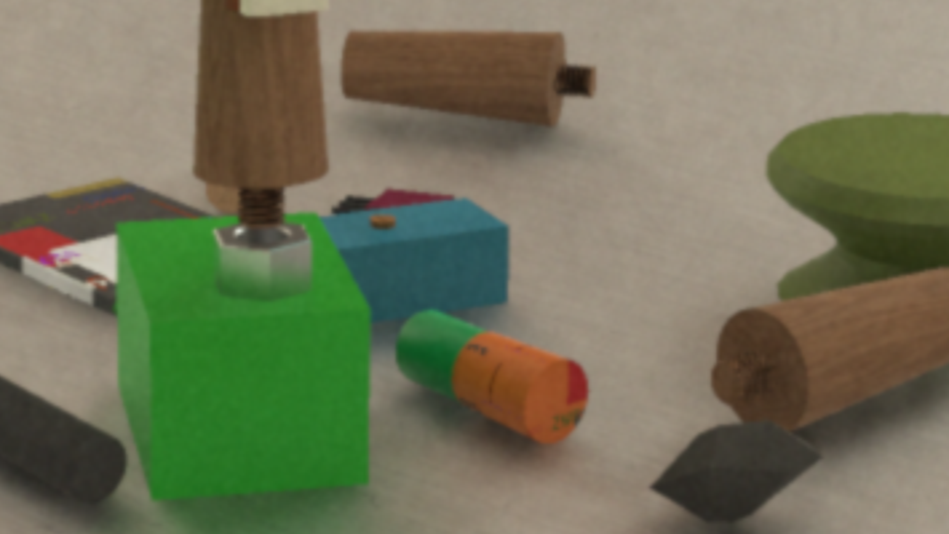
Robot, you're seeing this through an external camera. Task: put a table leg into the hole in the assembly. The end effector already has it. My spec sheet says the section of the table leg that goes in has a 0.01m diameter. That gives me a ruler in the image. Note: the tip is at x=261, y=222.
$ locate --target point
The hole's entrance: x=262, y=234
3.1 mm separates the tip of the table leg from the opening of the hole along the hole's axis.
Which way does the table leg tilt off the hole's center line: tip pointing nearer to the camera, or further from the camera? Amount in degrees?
2° nearer
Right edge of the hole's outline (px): x=289, y=234
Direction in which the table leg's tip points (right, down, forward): [0.00, 0.98, 0.18]
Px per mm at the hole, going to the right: 4.9
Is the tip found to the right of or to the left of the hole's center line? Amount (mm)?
0.1 mm left
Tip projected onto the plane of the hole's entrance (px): x=261, y=236
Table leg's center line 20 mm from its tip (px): x=260, y=127
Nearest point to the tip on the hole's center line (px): x=262, y=220
